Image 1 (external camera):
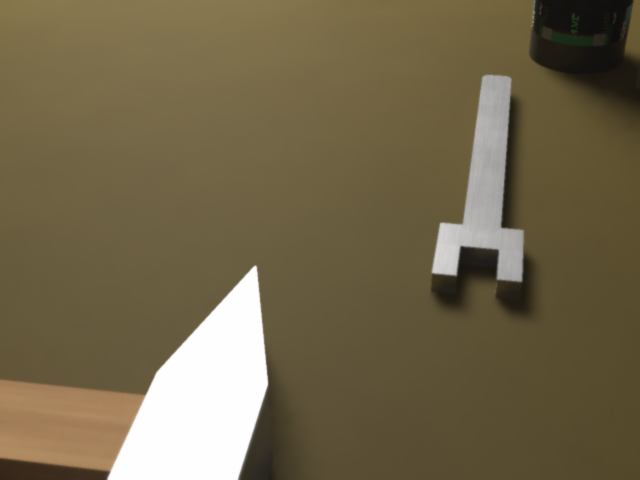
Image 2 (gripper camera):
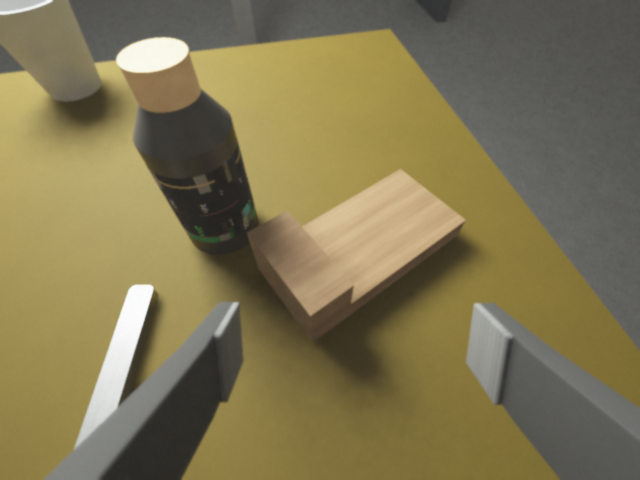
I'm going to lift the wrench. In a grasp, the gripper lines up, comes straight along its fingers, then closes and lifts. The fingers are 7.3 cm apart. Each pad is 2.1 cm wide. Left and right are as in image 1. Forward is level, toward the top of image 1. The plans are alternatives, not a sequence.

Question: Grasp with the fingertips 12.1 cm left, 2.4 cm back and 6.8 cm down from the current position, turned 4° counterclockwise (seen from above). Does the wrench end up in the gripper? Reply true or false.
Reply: true

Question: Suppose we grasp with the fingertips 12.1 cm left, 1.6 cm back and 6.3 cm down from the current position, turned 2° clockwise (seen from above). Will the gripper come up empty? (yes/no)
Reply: yes

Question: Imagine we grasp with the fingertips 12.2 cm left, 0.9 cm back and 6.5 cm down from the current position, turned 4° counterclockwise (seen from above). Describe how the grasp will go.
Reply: It's held firmly, and lifts cleanly.

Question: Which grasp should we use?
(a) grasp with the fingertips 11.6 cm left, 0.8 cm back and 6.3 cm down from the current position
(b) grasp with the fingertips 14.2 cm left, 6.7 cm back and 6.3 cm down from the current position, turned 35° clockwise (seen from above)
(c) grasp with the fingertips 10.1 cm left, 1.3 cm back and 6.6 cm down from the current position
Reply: (c)

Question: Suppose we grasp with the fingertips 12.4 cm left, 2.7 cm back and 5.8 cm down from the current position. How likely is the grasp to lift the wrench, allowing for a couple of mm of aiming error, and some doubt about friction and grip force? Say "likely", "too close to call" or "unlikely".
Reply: unlikely

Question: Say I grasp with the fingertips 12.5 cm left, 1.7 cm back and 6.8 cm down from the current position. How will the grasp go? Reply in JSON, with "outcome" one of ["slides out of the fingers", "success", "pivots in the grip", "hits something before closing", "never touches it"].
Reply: {"outcome": "success"}

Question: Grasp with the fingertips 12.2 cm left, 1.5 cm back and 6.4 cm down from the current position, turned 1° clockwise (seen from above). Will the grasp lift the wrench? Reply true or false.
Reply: true

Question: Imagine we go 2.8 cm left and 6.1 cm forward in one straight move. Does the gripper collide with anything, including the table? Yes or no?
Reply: No
